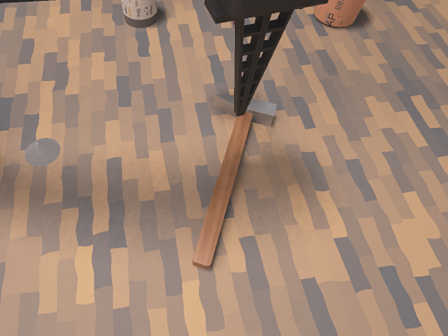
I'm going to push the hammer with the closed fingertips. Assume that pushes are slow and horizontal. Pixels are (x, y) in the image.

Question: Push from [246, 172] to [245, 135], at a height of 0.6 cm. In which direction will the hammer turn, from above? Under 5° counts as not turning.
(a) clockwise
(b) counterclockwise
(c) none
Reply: a
